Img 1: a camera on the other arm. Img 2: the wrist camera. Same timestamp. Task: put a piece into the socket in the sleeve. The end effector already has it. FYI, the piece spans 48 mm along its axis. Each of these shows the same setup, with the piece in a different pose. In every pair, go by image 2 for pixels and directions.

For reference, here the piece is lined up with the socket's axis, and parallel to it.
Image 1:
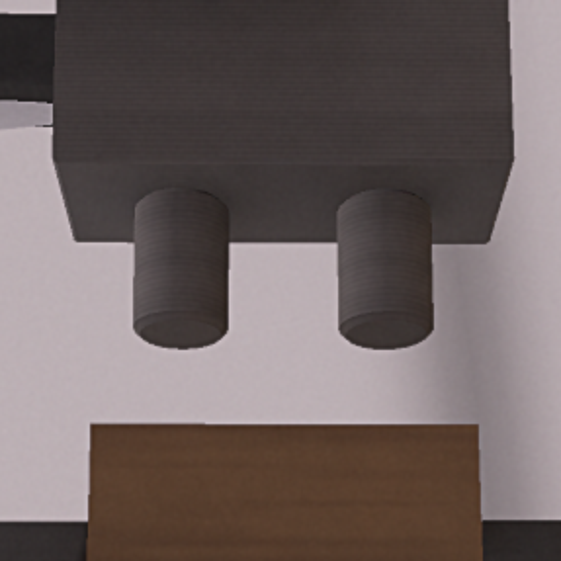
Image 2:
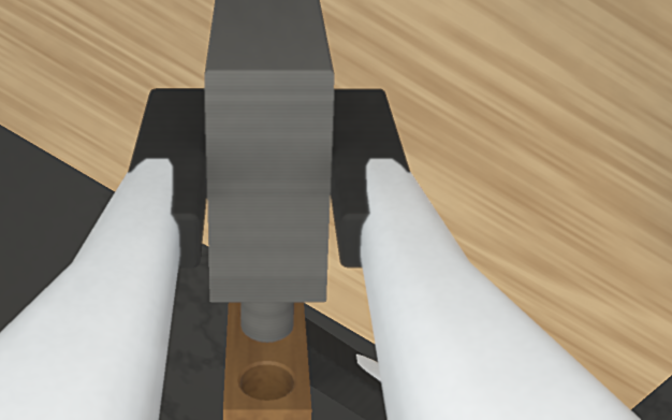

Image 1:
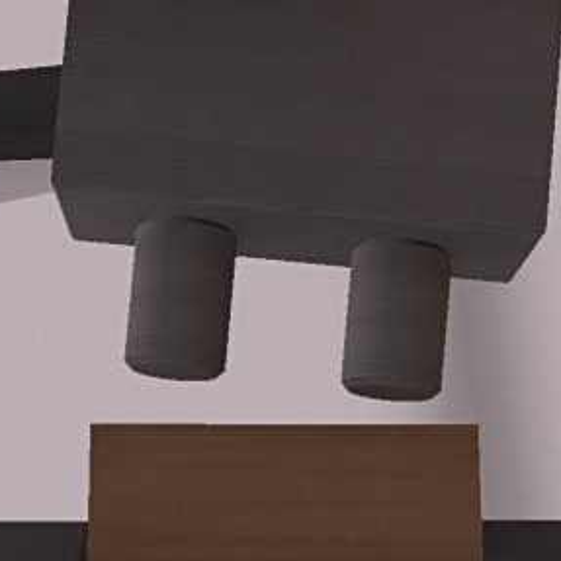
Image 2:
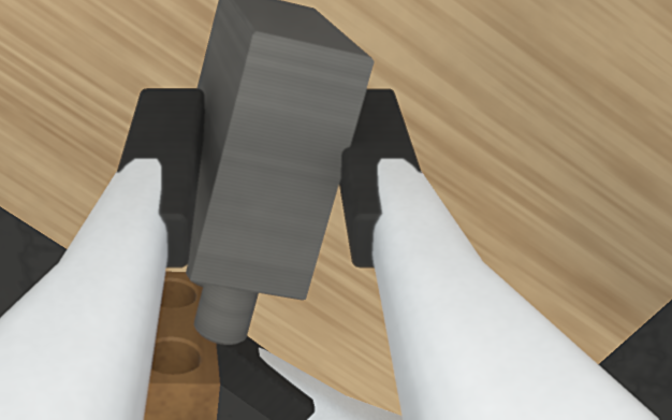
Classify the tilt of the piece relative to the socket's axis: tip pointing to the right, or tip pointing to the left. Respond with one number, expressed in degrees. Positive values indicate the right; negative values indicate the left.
-9

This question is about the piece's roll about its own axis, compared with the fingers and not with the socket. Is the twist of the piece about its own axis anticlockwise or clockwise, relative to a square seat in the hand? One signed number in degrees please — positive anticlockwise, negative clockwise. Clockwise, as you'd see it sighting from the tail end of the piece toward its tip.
+8
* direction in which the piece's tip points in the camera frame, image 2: [-0.25, 0.94, 0.22]

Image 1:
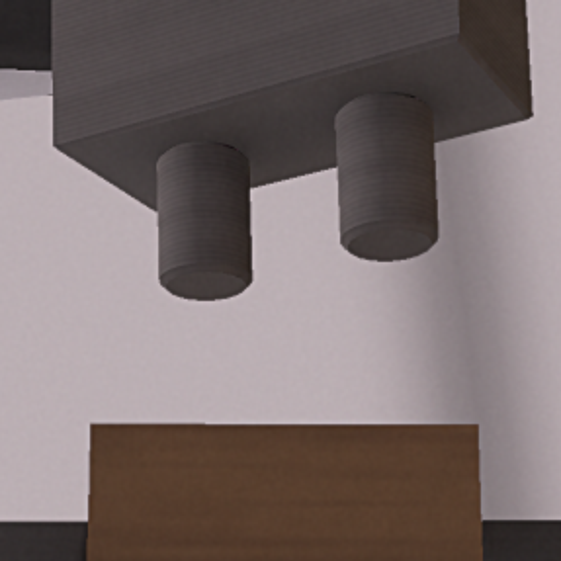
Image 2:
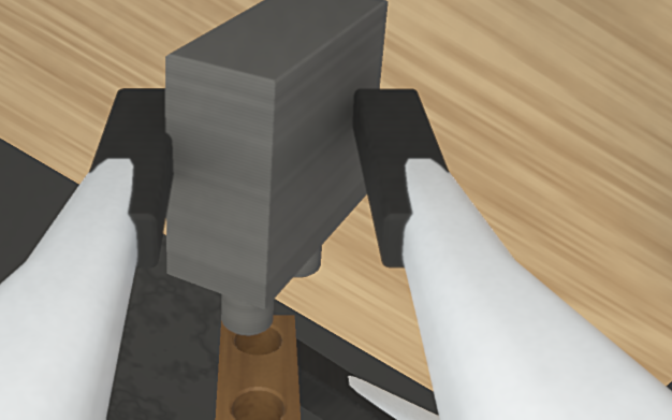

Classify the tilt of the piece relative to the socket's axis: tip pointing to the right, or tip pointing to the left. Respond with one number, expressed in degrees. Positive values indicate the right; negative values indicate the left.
-2

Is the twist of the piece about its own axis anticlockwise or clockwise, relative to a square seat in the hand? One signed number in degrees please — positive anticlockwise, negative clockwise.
-29
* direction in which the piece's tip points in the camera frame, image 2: [-0.04, 0.91, 0.42]

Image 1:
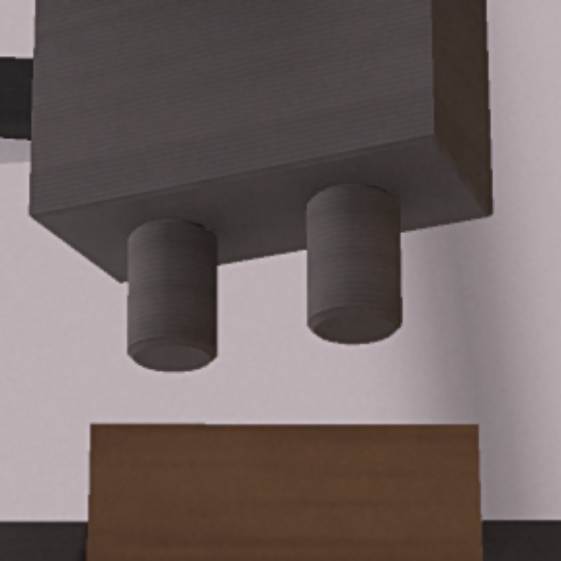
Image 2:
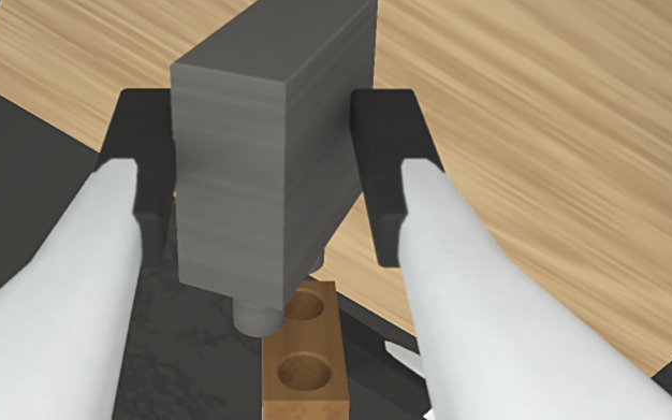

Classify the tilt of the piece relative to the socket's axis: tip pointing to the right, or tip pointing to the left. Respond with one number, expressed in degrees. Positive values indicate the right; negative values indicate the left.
0

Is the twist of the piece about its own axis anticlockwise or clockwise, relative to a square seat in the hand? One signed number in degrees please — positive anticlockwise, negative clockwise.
-24
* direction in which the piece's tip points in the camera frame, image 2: [0.00, 0.90, 0.43]

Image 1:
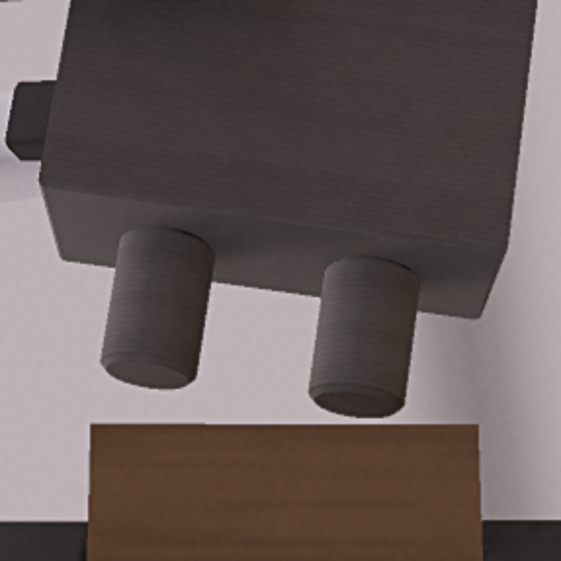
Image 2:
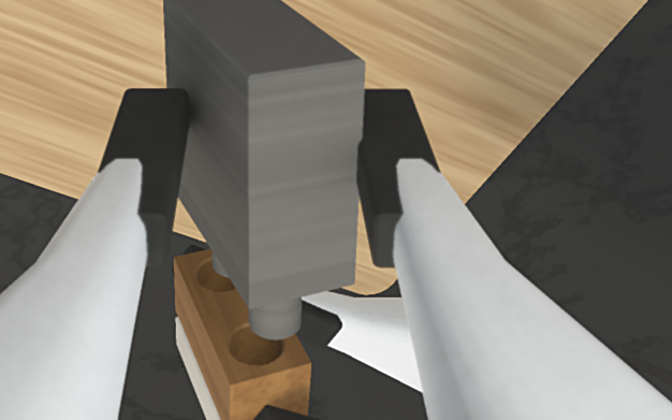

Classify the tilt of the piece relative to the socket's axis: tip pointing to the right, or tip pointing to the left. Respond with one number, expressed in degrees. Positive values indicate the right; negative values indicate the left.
+1

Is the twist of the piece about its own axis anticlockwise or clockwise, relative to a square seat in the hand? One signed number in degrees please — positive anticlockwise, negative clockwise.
+22
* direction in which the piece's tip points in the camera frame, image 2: [0.00, 0.92, 0.40]

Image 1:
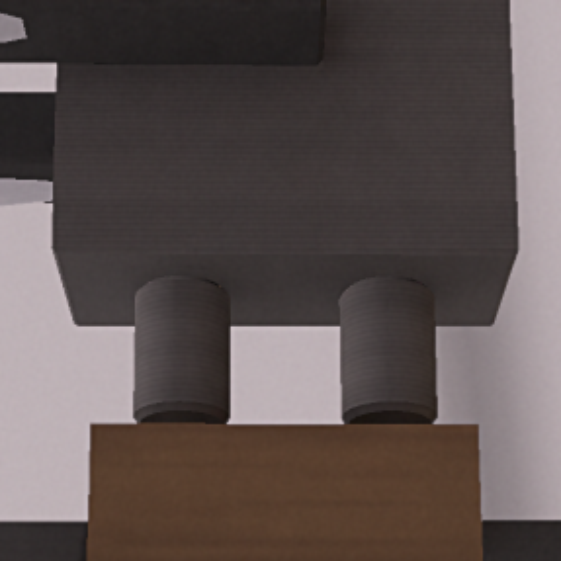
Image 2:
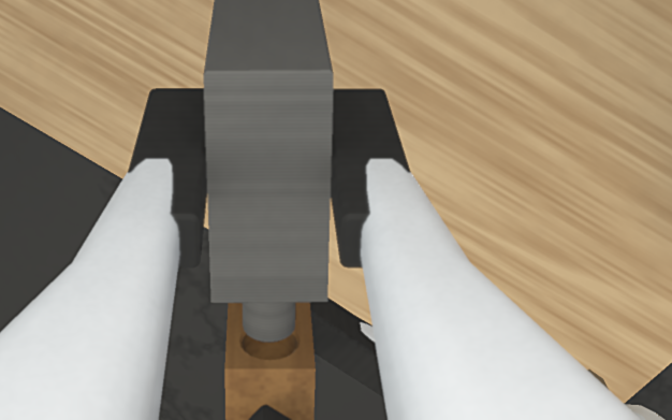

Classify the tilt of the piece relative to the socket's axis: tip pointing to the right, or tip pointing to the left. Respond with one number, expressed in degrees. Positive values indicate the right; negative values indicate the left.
+1

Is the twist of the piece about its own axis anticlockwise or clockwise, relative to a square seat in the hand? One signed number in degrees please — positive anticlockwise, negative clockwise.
0
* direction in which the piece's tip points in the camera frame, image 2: [0.01, 0.92, 0.40]
